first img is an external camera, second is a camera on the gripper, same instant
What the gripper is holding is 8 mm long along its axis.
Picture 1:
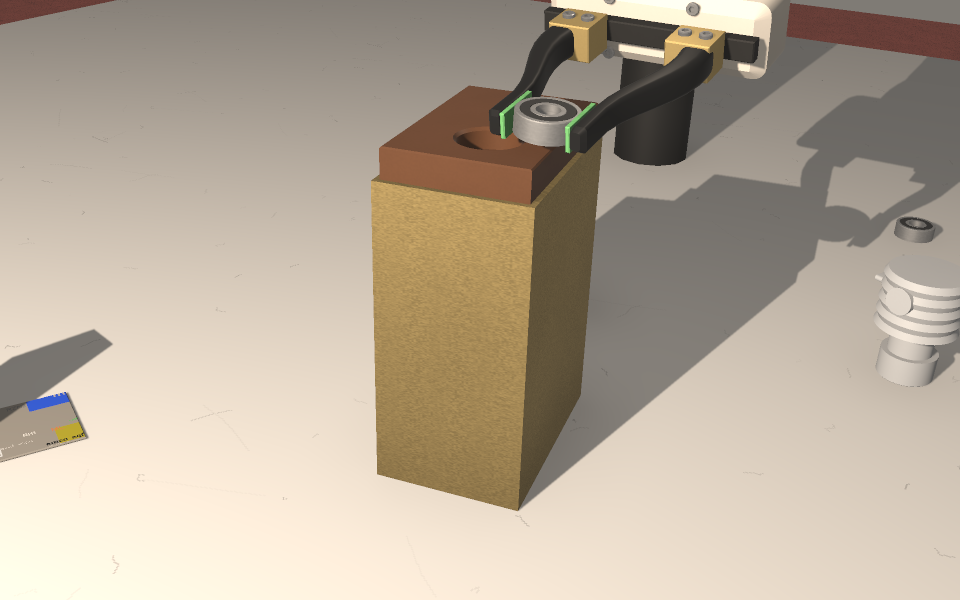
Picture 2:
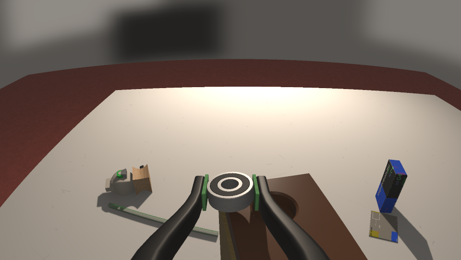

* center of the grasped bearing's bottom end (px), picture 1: [546, 132]
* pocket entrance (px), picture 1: [489, 138]
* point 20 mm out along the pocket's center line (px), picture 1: [491, 81]
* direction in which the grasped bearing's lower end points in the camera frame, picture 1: [-0.06, 0.84, 0.54]
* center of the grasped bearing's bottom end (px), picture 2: [231, 197]
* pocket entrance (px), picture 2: [274, 207]
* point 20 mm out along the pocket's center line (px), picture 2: [278, 175]
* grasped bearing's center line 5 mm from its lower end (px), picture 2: [230, 189]
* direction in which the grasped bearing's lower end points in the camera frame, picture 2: [0.07, 0.92, 0.38]
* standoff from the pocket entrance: 6.6 mm
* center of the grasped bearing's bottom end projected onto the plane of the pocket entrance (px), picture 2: [231, 206]
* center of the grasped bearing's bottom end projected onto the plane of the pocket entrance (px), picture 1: [545, 151]
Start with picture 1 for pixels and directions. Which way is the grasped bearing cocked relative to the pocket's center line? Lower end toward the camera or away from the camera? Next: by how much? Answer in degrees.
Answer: away, 5.7°
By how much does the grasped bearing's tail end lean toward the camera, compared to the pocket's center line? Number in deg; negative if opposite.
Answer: +5.7
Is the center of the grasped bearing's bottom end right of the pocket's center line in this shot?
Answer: yes
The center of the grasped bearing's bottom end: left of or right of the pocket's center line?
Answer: right
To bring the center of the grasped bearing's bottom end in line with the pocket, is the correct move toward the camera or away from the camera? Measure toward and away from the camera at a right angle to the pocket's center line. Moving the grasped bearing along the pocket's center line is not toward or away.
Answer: away
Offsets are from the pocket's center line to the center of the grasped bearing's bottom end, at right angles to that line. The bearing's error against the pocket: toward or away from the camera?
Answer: Toward
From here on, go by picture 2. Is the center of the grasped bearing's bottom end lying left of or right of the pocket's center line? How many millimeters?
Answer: left, 22.0 mm
